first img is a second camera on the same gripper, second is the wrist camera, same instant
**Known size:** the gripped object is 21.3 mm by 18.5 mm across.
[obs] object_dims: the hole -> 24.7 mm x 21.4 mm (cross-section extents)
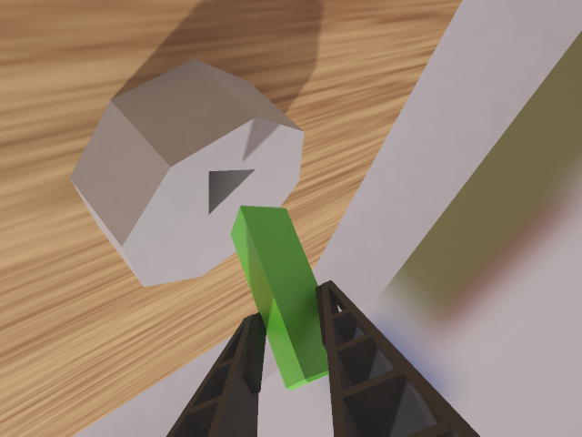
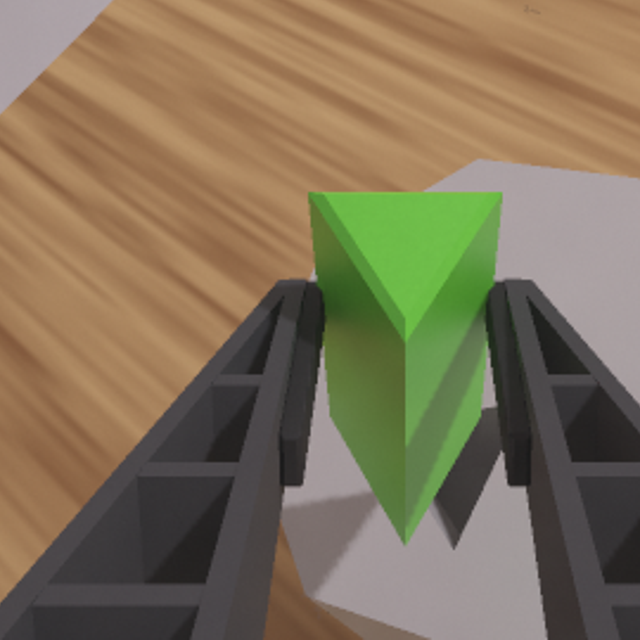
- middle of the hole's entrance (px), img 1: (225, 185)
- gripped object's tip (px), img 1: (251, 214)
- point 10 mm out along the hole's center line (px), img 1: (242, 203)
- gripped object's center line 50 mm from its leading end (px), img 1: (308, 361)
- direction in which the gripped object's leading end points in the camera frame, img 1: [-0.36, -0.87, 0.33]
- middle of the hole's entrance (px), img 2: (451, 457)
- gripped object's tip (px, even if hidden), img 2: (405, 461)
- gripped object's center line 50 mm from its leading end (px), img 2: (405, 262)
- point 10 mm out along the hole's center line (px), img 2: (429, 431)
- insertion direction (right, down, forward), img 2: [0.35, 0.61, 0.71]
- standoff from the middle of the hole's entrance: 0.0193 m
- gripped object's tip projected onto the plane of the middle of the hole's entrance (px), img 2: (450, 511)
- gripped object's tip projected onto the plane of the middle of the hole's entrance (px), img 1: (216, 177)
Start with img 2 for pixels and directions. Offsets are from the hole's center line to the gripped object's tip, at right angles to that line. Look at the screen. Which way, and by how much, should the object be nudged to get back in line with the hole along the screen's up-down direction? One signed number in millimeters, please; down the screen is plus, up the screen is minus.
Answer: -8.3 mm
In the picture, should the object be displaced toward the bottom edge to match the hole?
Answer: No
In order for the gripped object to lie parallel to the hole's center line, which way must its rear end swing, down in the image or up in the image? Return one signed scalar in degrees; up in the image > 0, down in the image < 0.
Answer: -1.2
